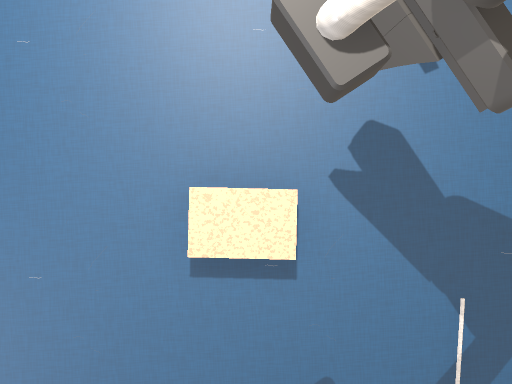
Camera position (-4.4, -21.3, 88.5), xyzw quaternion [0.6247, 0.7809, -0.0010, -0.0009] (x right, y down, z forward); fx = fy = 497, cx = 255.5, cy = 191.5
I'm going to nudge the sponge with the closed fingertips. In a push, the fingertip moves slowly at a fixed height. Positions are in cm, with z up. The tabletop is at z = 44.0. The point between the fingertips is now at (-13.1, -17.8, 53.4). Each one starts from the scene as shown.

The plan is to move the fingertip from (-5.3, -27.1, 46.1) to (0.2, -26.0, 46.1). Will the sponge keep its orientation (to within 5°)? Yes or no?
No

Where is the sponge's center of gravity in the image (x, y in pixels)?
(242, 222)

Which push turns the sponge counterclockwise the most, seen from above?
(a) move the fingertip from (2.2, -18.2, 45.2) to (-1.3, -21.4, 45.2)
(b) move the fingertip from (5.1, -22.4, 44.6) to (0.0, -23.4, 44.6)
(a)

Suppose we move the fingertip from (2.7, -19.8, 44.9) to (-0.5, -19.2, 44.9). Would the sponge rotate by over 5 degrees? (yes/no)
yes

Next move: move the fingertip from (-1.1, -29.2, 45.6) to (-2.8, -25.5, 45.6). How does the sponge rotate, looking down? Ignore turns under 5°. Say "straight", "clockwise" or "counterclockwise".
clockwise

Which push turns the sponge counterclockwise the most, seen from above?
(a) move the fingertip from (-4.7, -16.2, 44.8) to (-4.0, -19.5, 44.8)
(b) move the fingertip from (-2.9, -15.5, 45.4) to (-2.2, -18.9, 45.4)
(a)

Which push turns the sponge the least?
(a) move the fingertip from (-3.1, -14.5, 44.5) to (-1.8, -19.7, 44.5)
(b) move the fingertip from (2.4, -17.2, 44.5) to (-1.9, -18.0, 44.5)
(a)

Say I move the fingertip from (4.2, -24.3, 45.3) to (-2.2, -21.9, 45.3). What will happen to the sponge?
It slides, and turns clockwise by about 10° (seen from above).

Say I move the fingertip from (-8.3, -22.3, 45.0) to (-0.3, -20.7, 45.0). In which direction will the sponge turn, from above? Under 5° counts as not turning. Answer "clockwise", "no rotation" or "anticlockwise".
clockwise
